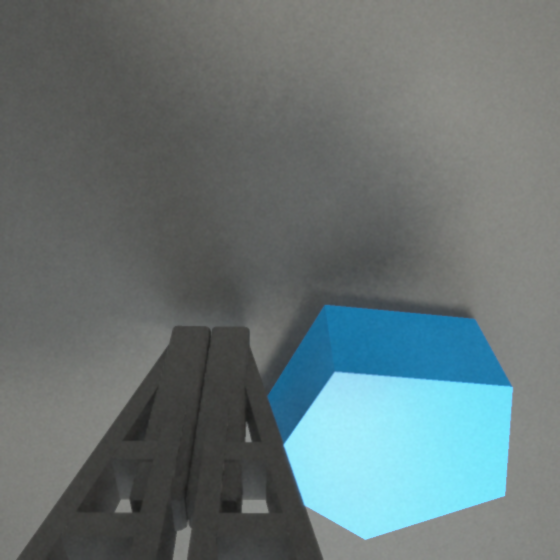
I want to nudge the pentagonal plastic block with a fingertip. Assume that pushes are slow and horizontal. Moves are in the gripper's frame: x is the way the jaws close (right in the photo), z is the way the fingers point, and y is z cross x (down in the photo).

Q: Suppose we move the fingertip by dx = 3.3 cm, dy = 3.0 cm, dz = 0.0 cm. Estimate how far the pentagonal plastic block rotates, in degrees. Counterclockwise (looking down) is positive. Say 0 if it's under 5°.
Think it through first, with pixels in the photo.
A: The push goes from (212, 340) to (365, 446).
In the photo, it goes mostly right.
The center of mass is at (385, 422). Projected to the push's height, it's at (381, 407).
The push's line passes below the center of mass.
Pushing right, below the center of mass, turns it counterclockwise.
Answer: 36
